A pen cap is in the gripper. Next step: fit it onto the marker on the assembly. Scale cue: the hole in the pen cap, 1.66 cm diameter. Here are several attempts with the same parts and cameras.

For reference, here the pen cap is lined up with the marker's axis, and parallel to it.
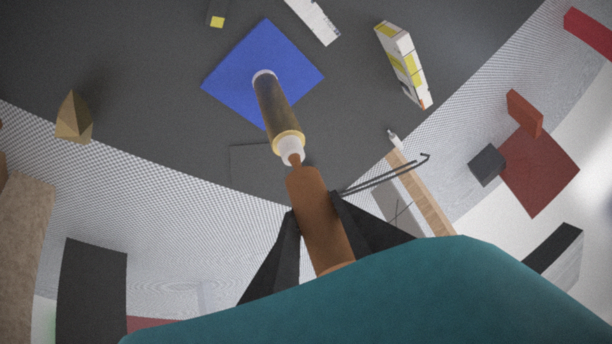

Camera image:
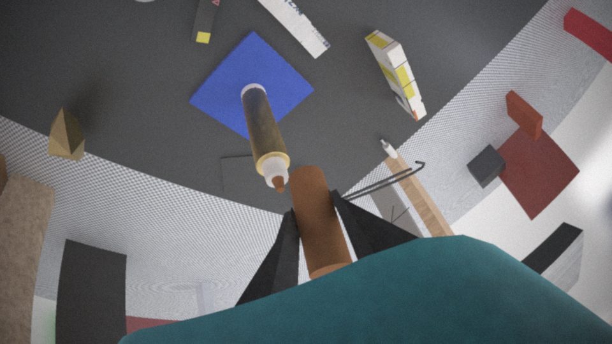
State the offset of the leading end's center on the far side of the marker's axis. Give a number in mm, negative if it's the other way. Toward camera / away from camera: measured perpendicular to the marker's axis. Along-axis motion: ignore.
-6.0
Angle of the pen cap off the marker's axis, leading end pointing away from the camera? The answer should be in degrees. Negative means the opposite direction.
1

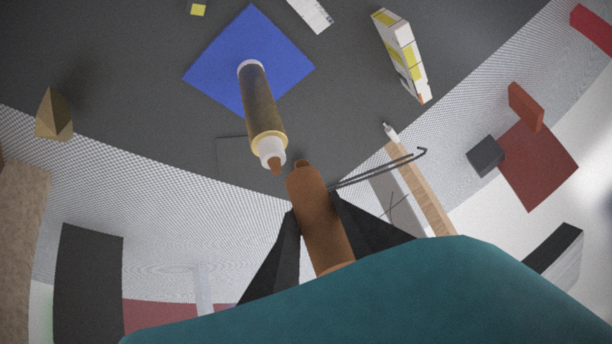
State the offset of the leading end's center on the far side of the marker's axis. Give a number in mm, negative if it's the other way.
9.7
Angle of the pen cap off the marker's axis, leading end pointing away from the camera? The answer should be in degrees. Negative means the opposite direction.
4

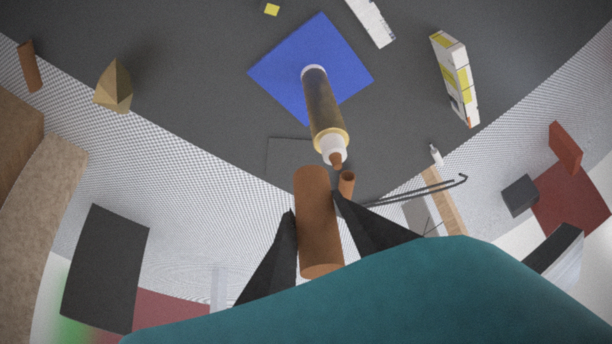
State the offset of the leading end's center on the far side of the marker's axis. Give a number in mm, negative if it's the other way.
3.1
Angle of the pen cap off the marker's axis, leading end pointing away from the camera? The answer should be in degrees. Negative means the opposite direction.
1
